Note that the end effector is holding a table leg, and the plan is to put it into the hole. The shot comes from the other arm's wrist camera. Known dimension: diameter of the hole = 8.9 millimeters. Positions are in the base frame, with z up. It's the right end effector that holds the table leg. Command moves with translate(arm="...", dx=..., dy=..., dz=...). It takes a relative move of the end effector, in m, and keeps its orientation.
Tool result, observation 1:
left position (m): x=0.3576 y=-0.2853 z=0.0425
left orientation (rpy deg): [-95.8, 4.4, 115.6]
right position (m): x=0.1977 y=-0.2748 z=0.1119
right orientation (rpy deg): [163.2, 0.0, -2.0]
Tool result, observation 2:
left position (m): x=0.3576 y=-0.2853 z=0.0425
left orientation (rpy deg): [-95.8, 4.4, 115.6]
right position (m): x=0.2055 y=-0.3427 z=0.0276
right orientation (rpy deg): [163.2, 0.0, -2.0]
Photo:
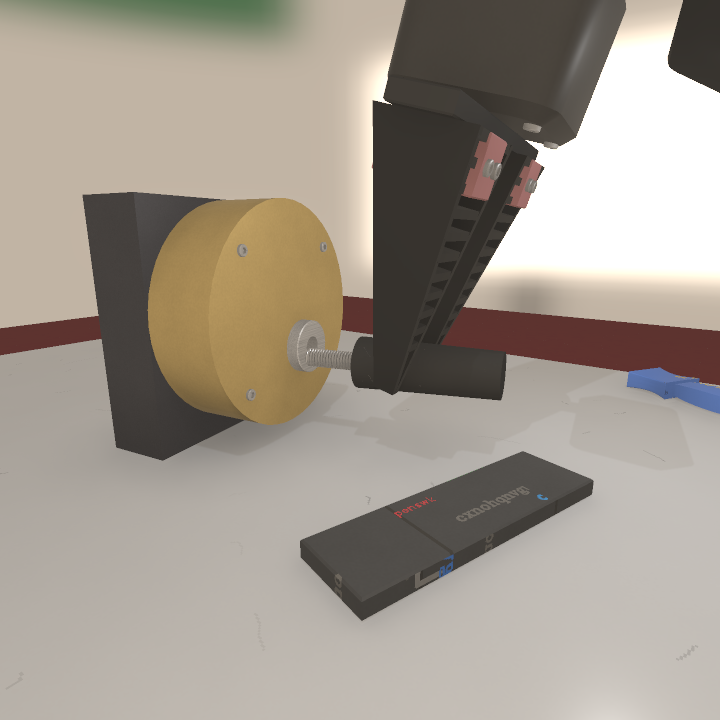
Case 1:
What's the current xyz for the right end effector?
x=0.2055 y=-0.3427 z=0.0276
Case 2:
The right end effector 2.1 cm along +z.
translate(arm="right", dx=0.0000, dy=0.0000, dz=0.0210)
